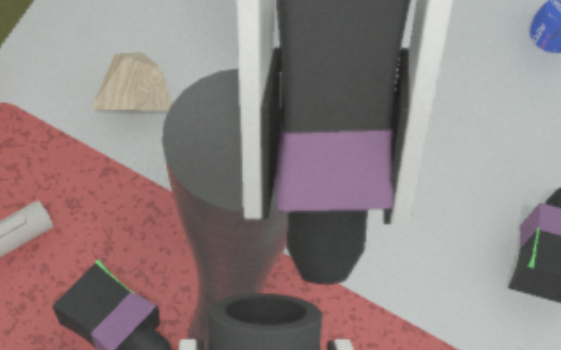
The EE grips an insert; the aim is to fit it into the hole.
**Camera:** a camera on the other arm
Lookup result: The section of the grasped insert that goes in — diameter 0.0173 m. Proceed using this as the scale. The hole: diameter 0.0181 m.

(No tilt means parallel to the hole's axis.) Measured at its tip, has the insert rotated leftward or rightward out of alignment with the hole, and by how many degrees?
Rightward, 2.0°

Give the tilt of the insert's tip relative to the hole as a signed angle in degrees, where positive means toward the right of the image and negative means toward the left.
+2.0°

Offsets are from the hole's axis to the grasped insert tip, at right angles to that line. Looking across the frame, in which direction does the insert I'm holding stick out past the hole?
To the right.

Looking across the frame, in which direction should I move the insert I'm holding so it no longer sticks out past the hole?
To the left.

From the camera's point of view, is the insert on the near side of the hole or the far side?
The far side.
